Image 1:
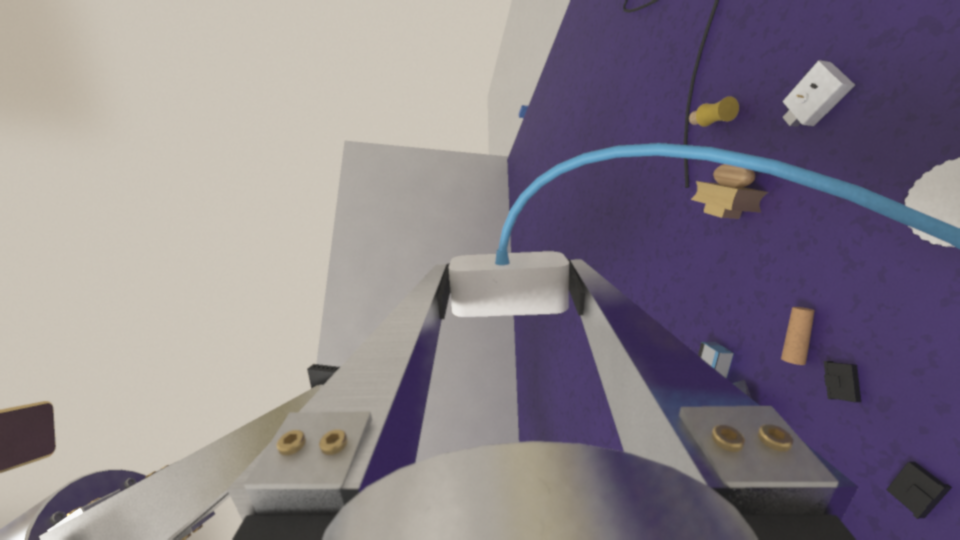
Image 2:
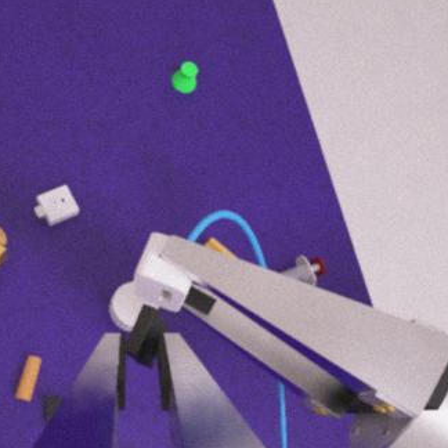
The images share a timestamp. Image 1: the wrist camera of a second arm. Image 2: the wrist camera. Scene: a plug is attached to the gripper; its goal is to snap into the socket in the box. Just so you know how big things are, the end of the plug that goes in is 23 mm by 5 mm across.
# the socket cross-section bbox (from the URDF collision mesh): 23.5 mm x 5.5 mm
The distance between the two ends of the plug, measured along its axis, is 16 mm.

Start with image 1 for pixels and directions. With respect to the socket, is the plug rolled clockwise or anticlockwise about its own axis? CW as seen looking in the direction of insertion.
Anticlockwise

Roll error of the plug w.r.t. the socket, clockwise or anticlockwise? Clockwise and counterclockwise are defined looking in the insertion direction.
Anticlockwise

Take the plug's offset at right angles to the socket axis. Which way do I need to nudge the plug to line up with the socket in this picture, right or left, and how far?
Right, 82 mm

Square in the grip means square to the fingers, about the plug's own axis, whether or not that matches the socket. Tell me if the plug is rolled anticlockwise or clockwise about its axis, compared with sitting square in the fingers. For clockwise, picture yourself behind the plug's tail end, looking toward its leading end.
Anticlockwise
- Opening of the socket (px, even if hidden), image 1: (504,308)
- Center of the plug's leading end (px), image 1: (330,368)
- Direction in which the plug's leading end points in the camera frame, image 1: [-0.05, -0.95, -0.30]
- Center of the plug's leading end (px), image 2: (156,315)
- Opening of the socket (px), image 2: (165,296)
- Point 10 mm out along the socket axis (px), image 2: (158,314)
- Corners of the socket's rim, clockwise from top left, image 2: (161,288), (172,293), (169,303), (159,299)
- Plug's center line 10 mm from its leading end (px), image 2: (145,342)
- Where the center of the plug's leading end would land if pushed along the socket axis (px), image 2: (186,244)
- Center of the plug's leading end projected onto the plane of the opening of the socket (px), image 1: (320,317)
